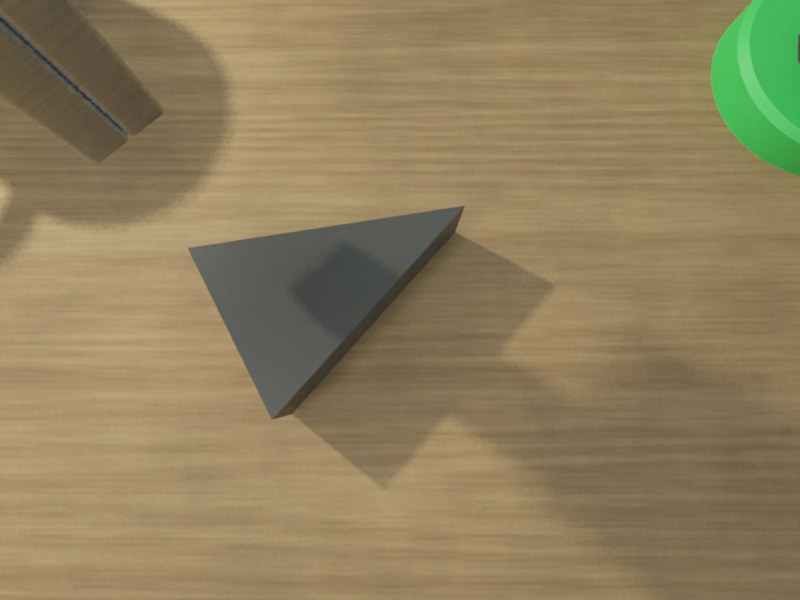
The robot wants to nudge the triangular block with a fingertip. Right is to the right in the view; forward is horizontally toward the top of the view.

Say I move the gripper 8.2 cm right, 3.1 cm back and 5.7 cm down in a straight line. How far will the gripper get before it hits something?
About 8.1 cm
